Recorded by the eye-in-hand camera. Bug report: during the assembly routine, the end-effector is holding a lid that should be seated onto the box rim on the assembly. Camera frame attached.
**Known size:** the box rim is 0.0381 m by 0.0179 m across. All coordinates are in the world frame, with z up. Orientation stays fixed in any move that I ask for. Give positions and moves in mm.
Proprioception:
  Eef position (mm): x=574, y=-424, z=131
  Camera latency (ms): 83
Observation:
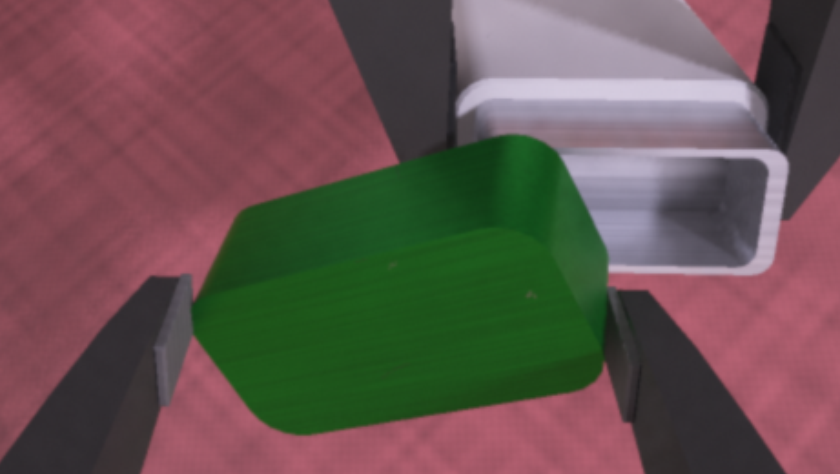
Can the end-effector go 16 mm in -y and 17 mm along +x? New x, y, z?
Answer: x=591, y=-440, z=131
